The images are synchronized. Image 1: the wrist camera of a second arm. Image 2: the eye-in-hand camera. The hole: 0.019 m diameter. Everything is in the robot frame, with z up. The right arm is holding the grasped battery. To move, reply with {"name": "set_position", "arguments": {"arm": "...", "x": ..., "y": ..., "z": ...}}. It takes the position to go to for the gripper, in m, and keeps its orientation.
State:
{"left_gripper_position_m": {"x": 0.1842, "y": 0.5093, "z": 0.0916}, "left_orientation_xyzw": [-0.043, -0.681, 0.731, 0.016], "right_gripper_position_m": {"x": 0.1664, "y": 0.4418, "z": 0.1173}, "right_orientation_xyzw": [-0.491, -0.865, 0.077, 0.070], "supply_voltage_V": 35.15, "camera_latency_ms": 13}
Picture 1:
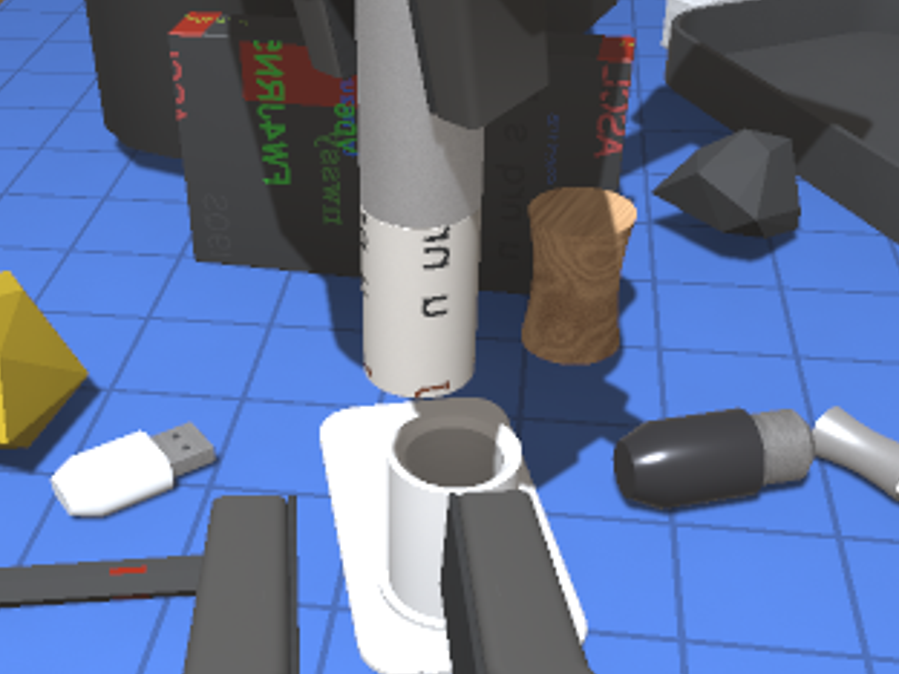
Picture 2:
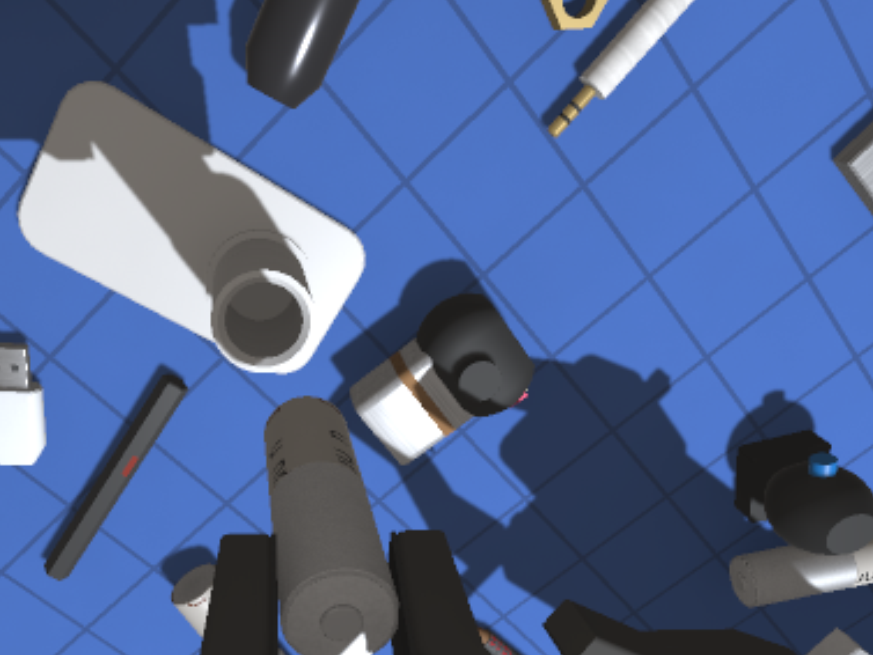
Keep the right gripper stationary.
{"name": "set_position", "arguments": {"arm": "right", "x": 0.1664, "y": 0.4418, "z": 0.1173}}
